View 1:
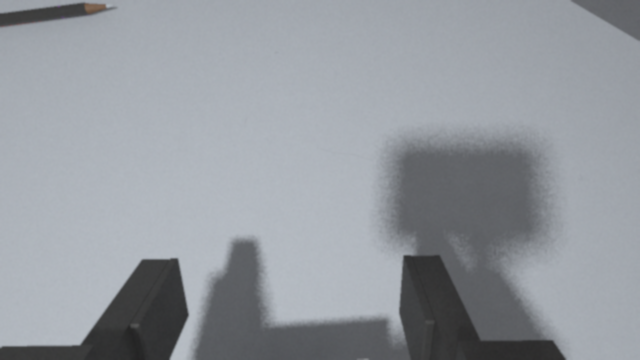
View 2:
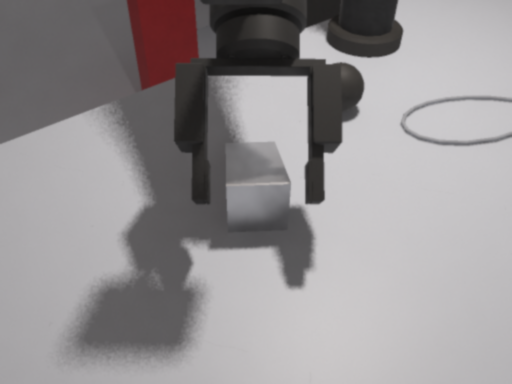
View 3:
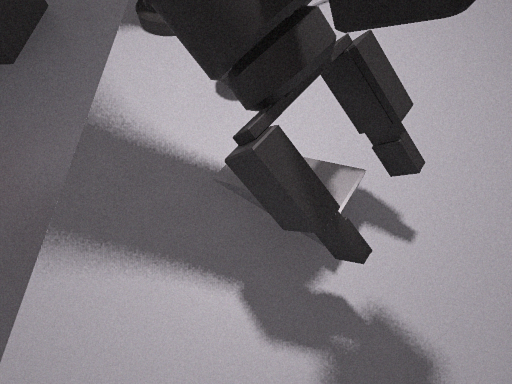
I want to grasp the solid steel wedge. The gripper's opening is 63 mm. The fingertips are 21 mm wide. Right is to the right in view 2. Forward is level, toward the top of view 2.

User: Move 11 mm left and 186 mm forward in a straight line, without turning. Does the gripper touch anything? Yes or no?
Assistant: No
